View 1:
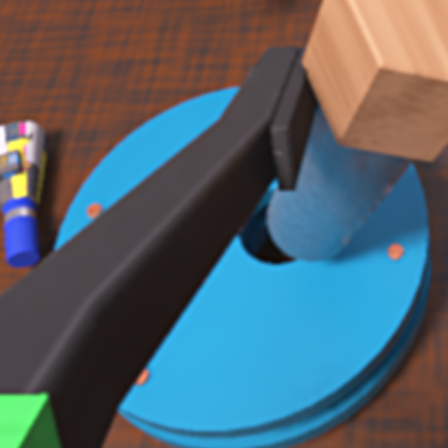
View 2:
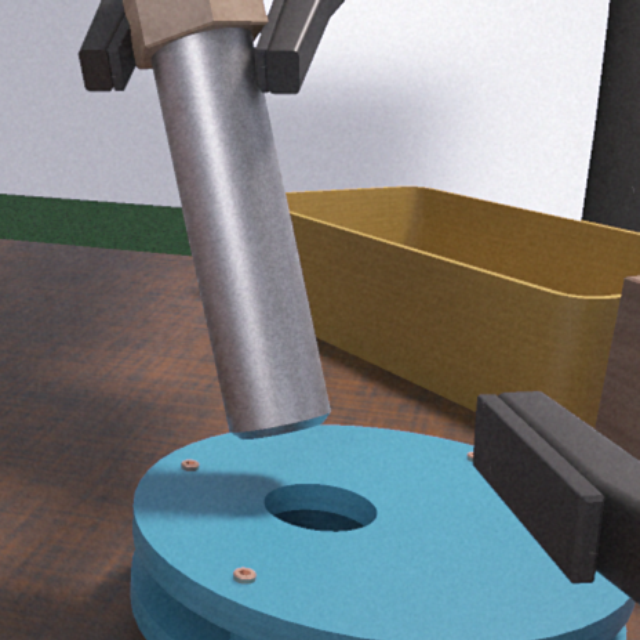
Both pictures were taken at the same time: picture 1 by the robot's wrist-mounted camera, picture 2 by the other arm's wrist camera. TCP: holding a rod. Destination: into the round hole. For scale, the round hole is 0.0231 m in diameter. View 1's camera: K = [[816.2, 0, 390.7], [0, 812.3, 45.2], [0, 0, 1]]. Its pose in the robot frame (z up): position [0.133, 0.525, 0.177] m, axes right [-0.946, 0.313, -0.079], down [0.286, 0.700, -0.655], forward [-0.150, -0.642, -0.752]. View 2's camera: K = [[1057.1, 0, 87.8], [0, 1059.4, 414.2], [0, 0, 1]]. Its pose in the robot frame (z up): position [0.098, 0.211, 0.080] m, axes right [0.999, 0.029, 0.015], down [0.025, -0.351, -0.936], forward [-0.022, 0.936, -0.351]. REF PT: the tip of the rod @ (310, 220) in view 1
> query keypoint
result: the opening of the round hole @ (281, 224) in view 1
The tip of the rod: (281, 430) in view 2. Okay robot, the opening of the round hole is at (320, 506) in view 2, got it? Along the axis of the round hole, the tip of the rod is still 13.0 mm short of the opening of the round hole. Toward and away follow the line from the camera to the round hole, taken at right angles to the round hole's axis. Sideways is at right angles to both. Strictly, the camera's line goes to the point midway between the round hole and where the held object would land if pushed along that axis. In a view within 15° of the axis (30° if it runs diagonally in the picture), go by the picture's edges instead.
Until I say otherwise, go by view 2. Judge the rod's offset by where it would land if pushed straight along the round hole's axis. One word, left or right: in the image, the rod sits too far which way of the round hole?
left
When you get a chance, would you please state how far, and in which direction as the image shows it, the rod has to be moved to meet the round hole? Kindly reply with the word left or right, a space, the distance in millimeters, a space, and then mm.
right 9.3 mm
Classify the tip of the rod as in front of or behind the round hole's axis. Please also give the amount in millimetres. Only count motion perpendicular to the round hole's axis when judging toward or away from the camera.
7.5 mm behind
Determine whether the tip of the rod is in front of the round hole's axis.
no
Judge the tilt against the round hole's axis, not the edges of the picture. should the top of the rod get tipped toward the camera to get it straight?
yes
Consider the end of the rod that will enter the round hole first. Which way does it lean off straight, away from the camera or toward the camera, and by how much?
Toward the camera, 15.3°
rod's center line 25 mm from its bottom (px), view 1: (328, 188)
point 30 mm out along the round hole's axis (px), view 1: (258, 162)
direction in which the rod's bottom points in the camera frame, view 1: [-0.24, 0.46, 0.85]
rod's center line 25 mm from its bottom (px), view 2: (257, 314)
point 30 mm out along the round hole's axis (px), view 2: (334, 368)
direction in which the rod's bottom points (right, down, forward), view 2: [0.21, 0.98, 0.03]
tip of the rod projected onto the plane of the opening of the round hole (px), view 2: (276, 487)
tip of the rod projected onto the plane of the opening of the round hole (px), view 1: (318, 244)
